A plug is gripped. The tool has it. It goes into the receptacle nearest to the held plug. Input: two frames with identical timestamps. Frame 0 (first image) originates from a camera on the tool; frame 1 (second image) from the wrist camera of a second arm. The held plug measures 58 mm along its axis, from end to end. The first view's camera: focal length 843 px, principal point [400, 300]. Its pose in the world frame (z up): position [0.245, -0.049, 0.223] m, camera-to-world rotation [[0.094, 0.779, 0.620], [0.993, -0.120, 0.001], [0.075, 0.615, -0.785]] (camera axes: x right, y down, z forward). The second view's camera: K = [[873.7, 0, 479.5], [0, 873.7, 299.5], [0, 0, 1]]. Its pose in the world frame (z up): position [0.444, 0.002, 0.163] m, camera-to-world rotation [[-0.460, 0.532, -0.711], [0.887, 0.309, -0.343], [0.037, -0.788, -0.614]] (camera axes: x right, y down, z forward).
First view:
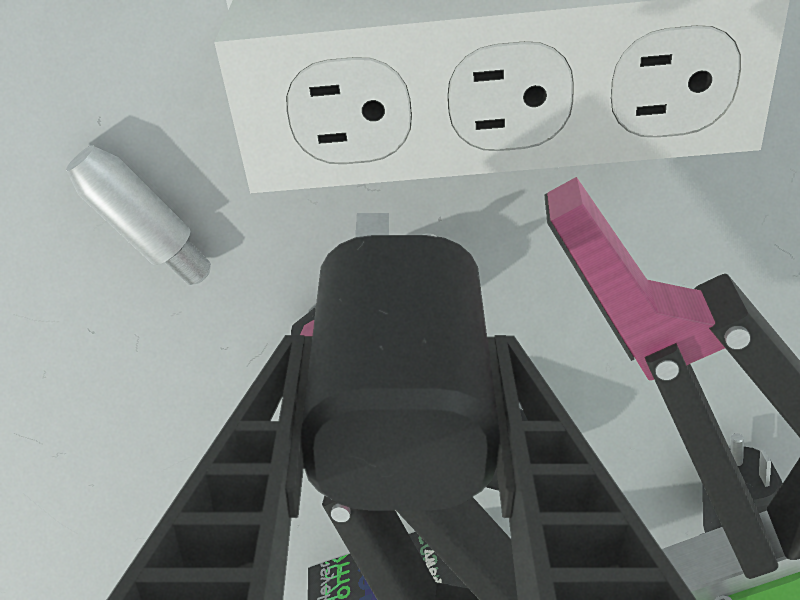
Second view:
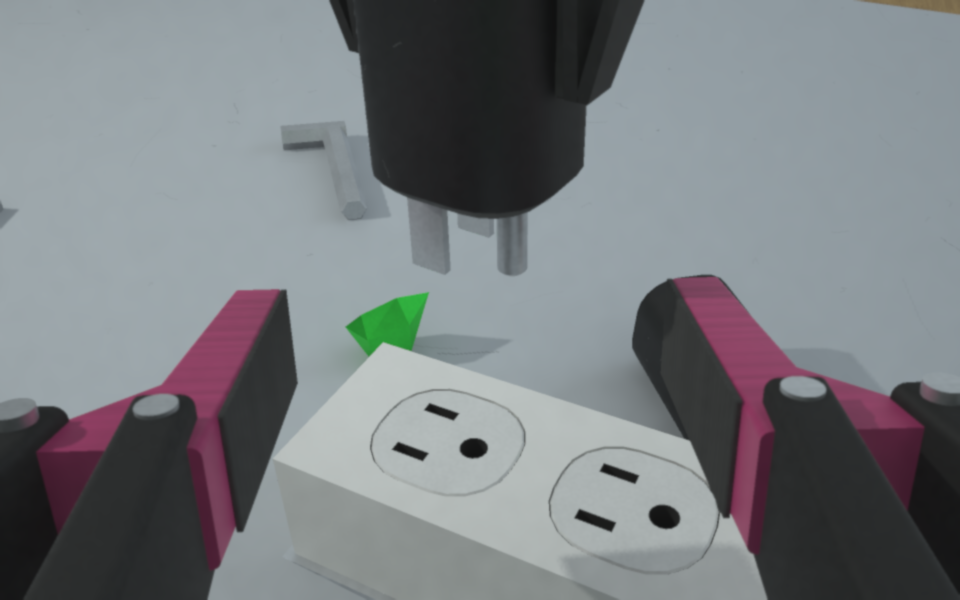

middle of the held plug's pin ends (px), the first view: [398, 241]
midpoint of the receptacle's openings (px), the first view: [349, 113]
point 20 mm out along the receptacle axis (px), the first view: [345, 152]
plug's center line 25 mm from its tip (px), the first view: [399, 321]
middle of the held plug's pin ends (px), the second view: [480, 259]
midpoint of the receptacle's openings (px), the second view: [448, 438]
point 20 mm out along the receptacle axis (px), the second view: [443, 363]
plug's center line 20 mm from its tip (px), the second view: [477, 144]
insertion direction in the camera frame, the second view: [0.03, 0.81, 0.59]
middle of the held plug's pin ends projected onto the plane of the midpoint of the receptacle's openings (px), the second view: [487, 474]
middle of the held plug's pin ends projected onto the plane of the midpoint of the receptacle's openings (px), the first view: [398, 127]

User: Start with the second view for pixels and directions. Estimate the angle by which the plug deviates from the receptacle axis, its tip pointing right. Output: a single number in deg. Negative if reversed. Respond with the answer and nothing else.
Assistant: 0

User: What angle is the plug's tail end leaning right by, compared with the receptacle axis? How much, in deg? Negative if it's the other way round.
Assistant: 0

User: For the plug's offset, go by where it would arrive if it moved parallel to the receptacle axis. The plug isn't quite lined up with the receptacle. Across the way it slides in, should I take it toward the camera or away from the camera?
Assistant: away

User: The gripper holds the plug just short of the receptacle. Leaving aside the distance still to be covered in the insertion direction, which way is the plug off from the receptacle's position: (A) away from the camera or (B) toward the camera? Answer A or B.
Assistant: B

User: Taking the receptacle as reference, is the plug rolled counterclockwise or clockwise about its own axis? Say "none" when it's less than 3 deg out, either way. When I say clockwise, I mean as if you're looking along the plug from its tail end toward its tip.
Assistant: clockwise

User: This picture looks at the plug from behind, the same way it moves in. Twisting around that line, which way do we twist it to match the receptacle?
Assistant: Counterclockwise.

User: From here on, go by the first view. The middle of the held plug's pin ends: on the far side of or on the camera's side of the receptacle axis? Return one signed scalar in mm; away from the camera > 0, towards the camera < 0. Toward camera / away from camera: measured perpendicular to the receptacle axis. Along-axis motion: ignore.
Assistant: 3.2

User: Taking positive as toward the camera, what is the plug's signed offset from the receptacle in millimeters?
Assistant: -3.2 mm
